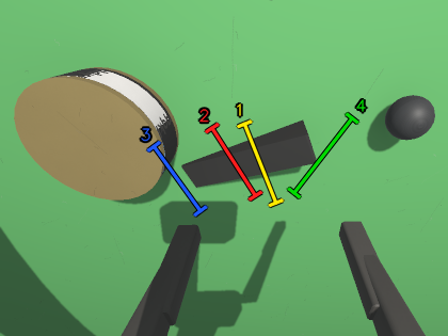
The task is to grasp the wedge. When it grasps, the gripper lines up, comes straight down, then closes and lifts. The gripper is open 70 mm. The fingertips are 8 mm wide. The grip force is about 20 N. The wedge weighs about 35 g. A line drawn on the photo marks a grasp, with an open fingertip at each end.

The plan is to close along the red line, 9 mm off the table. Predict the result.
It's held firmly, and lifts cleanly.
